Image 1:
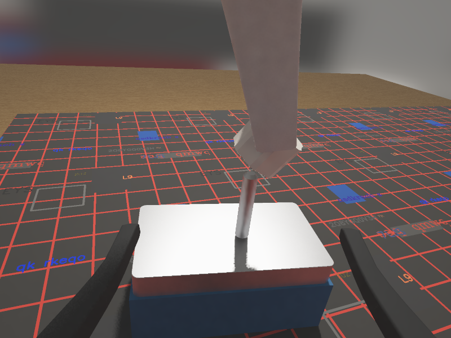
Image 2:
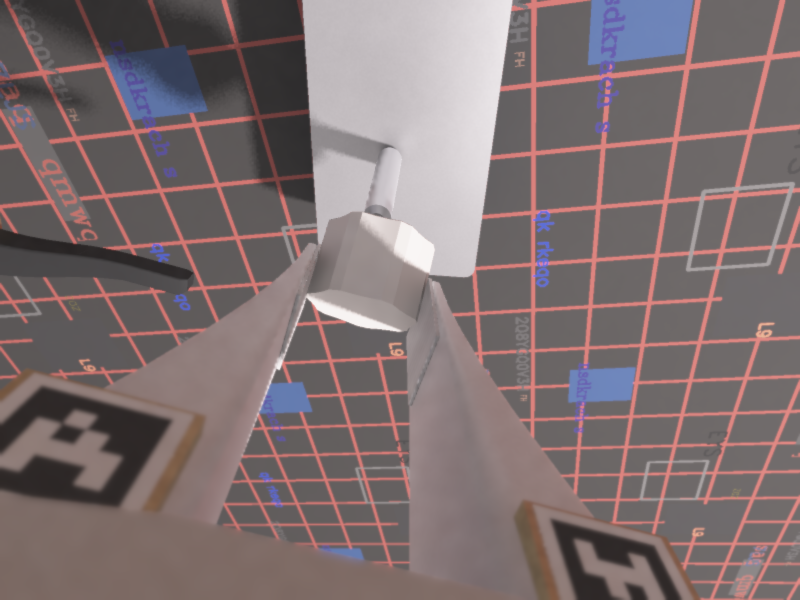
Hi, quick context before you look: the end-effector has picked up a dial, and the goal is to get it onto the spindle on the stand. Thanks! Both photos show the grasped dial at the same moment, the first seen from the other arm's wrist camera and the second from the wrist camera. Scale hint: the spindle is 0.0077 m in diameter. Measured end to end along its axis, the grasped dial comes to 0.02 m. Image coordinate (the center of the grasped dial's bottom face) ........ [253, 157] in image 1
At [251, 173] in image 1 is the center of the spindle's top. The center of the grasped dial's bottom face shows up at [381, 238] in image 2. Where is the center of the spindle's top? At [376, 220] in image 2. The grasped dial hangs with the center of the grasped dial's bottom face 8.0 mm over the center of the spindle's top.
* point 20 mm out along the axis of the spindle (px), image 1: [256, 136]
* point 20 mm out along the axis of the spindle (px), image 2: [367, 262]
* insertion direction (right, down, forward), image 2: [0.08, -0.61, 0.79]
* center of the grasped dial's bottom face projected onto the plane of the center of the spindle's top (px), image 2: [384, 223]
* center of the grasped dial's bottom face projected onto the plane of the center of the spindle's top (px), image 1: [251, 171]

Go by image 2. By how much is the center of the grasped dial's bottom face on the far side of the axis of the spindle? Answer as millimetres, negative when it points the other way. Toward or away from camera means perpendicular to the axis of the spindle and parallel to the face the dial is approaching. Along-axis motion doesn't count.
0.3

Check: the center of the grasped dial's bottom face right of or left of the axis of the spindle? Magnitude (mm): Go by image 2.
right, 2.2 mm

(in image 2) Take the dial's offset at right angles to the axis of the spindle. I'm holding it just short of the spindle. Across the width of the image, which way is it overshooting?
To the right.

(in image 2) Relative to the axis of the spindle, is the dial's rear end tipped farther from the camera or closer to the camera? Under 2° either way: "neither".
farther

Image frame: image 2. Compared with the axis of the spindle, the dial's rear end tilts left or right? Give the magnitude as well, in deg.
left, 3.1°

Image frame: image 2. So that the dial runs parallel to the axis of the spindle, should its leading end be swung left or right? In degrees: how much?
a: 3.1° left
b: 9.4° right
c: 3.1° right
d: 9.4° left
a
